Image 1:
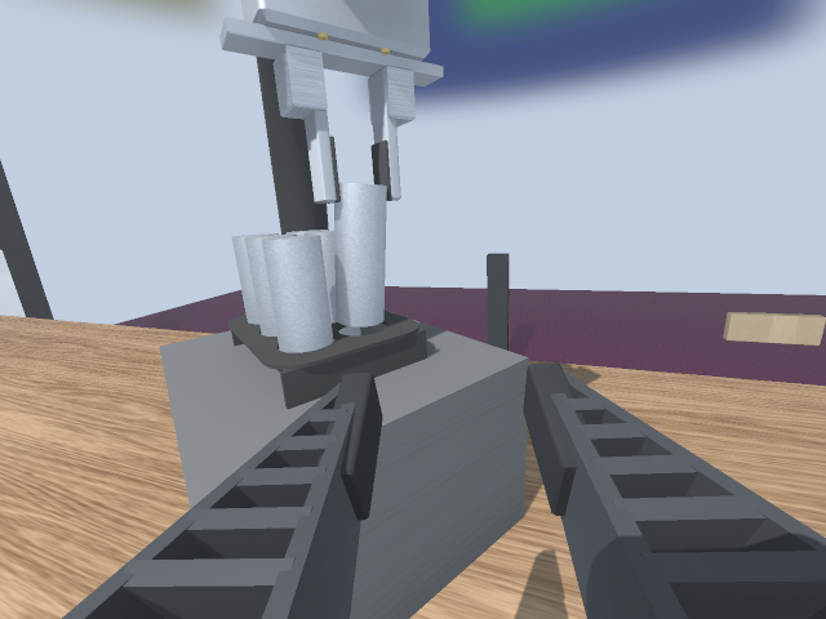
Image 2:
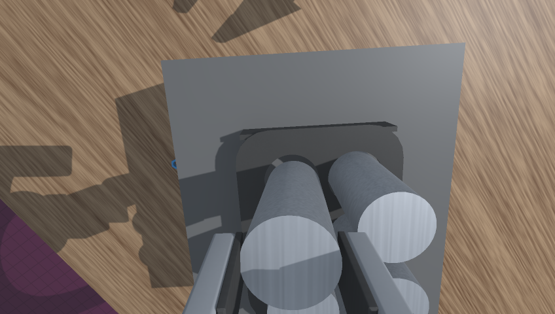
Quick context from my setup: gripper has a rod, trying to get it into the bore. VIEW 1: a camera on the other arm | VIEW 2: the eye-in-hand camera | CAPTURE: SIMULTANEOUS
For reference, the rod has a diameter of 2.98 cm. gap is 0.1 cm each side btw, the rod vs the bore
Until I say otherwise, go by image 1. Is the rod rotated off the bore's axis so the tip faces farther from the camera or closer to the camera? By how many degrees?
3 degrees farther
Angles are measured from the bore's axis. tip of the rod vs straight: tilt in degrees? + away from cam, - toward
+3°
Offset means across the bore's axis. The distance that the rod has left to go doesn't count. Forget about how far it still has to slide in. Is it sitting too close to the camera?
No
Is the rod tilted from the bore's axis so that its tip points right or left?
left
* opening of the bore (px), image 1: [363, 327]
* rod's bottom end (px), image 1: [360, 319]
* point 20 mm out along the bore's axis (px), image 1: [360, 296]
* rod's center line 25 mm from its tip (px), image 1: [360, 280]
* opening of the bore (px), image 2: [291, 181]
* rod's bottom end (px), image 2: [293, 186]
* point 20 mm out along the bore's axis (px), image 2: [293, 194]
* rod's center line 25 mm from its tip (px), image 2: [292, 201]
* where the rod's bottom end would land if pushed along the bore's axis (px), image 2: [293, 183]
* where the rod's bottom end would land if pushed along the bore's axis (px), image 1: [361, 327]
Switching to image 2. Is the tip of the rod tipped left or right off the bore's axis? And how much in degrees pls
3 degrees right
